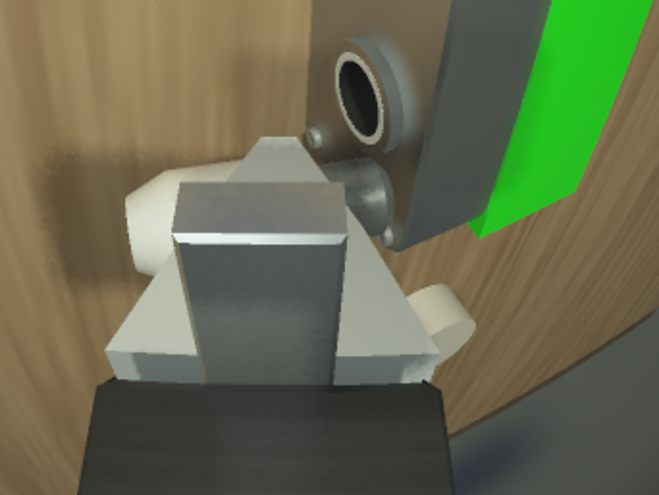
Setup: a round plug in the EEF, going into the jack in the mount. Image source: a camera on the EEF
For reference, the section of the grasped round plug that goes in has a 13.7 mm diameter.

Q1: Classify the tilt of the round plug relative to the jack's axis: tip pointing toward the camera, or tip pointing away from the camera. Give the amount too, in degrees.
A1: toward, 8 degrees
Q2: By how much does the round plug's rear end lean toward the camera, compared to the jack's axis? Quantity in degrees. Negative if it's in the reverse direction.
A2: -8
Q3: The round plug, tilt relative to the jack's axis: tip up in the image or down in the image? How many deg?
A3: down, 10 degrees
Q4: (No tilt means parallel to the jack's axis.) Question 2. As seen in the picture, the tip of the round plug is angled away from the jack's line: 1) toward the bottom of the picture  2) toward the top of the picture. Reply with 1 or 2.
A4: 1
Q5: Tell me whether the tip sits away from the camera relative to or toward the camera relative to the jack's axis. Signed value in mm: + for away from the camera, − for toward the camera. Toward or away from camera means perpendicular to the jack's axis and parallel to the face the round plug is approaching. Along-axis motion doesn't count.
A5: -2.8
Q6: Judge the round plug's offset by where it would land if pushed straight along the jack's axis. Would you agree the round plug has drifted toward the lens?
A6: Yes
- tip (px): (384, 194)
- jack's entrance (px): (358, 98)
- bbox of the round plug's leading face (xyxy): [375, 167, 394, 221]
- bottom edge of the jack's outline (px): (371, 136)
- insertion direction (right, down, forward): [0.90, -0.27, 0.34]
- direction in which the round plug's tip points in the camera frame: [0.97, -0.13, 0.20]
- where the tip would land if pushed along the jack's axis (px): (396, 189)
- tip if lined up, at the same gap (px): (345, 102)
